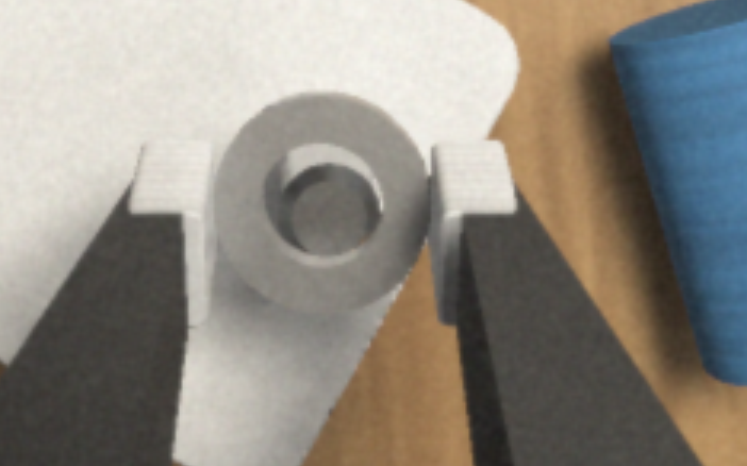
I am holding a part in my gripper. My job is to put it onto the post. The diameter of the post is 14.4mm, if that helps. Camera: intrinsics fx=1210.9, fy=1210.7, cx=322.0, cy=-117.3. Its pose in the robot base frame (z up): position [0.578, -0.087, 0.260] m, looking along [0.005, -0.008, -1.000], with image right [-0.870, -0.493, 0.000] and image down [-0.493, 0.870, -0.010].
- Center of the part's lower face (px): [323, 196]
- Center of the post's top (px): [329, 219]
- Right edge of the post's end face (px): [367, 219]
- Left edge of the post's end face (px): [291, 219]
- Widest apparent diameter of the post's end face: 76 px
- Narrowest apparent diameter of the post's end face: 75 px
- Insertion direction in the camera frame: [0.00, 0.01, 1.00]
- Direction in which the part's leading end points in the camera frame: [0.09, -0.02, 1.00]

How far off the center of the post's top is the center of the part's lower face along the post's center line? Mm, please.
Can't tell exactly when looking along the axis: probably 0 to 8 mm. A look from the side would settle it.
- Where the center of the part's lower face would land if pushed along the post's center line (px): [323, 193]

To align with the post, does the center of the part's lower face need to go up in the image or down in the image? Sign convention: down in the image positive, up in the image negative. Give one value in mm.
+3.5

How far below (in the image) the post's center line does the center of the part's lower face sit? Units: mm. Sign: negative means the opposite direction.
-3.5

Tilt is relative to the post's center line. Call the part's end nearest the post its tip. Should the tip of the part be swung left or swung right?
It should be swung left.

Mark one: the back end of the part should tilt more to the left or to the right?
right

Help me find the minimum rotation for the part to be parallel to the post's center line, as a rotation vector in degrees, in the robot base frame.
[4, -4, 0]

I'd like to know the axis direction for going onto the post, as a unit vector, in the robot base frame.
[0.00, 0.00, -1.00]

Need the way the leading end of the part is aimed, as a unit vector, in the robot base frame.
[-0.07, -0.07, -1.00]

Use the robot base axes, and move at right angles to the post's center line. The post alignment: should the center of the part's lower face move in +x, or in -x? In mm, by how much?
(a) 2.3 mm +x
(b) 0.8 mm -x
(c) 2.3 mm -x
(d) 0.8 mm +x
c
